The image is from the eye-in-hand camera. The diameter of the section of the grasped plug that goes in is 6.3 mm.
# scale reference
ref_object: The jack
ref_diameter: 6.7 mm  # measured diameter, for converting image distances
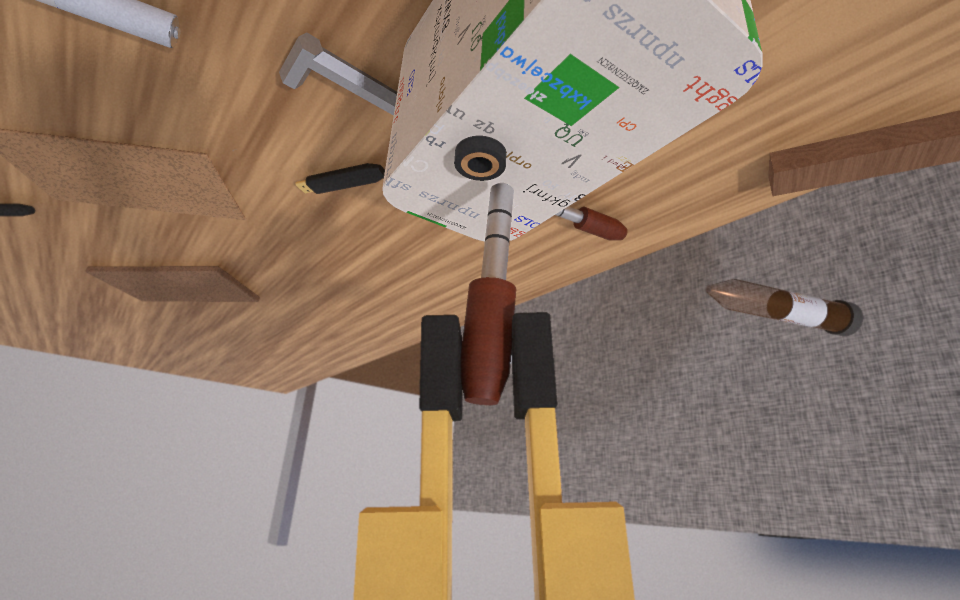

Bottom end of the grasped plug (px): (502, 187)
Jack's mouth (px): (480, 165)
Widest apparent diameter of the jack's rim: 25 px
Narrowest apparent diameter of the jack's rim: 16 px
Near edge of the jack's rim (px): (480, 156)
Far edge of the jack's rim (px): (479, 172)
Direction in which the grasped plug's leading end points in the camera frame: [0.10, -0.92, 0.39]
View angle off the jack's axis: 52.2°
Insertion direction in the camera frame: [0.06, -0.92, 0.38]
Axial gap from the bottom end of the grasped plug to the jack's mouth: 2.9 mm
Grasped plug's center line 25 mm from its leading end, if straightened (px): (498, 270)
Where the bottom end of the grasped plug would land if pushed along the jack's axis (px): (502, 178)

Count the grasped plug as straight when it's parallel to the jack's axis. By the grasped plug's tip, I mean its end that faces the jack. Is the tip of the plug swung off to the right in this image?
Yes.

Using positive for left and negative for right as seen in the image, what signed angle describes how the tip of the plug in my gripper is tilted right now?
-2.6°

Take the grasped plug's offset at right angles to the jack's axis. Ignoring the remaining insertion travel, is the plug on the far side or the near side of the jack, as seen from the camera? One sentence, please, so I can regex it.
It is on the far side.

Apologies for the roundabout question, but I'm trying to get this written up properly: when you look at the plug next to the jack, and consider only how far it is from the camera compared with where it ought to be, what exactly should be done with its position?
Move it closer to the camera

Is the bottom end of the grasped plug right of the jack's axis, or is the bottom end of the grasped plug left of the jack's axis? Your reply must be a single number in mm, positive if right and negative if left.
6.3

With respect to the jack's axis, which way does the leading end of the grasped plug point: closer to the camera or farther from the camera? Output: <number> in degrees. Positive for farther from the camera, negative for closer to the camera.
0.5
